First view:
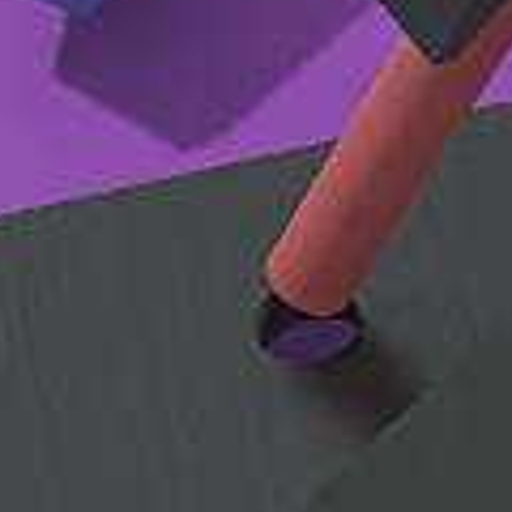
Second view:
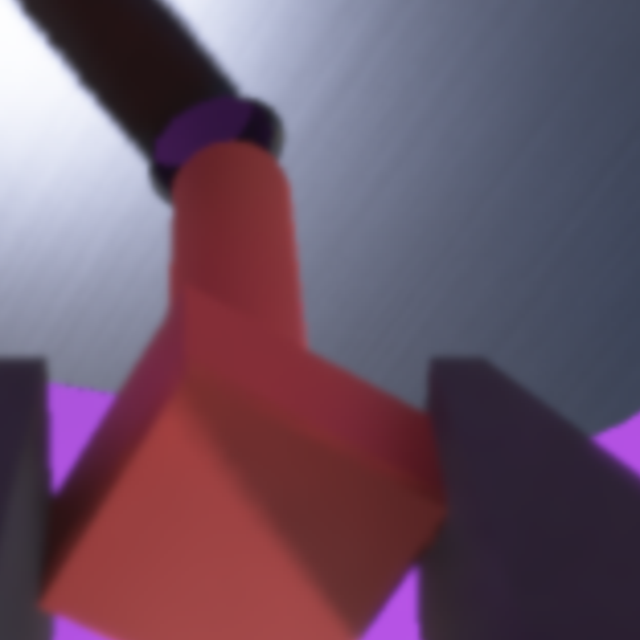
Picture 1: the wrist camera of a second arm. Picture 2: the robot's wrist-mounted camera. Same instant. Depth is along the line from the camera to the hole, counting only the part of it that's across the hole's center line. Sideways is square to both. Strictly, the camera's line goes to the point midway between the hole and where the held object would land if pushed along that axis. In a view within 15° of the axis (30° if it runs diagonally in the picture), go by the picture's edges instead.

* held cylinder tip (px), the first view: (310, 279)
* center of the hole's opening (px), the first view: (310, 319)
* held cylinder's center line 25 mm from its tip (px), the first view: (422, 97)
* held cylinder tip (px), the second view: (231, 198)
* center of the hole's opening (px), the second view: (217, 154)
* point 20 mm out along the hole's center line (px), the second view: (330, 347)
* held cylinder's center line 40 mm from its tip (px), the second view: (239, 462)
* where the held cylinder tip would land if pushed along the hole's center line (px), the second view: (207, 155)
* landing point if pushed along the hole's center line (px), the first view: (317, 315)
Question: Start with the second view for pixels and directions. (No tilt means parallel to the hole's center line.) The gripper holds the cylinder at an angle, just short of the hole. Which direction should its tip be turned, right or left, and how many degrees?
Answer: Left, 9 degrees
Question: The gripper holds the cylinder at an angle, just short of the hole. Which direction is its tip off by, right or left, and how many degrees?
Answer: Right, 9 degrees
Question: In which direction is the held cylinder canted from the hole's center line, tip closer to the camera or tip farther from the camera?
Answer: farther
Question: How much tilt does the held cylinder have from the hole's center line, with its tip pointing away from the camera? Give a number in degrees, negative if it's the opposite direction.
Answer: 29
